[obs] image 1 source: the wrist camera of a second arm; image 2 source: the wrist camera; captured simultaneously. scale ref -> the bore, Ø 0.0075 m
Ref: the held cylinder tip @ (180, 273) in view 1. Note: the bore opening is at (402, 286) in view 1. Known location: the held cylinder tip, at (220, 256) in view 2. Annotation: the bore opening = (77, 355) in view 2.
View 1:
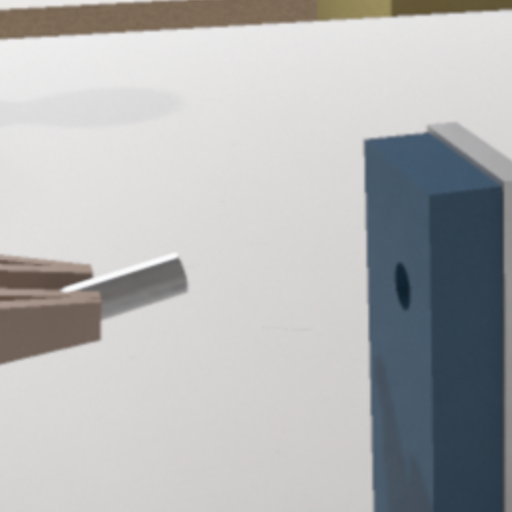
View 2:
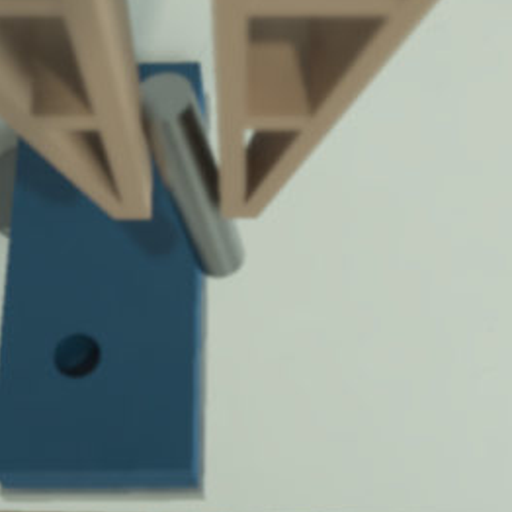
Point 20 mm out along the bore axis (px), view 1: (275, 303)
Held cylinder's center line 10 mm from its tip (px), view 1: (122, 292)
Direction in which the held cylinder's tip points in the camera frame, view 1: [0.90, -0.27, 0.35]
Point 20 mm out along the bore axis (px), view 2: (51, 305)
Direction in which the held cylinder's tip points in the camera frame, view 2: [0.18, 0.51, 0.84]
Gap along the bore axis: 29.8 mm
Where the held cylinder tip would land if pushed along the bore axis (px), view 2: (231, 338)
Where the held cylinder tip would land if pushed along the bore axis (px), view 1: (356, 250)
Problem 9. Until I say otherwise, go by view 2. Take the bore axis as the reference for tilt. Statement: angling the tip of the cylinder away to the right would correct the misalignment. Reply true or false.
false
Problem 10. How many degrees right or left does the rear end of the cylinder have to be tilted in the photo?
5° right.
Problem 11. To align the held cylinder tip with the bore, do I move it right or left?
Left
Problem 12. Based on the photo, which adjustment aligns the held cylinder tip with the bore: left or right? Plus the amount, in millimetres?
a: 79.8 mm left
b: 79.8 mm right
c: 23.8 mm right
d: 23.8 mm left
d
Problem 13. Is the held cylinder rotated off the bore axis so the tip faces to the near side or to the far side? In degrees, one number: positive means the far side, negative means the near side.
-10
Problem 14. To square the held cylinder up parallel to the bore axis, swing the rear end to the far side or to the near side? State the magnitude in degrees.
Near side, 10°
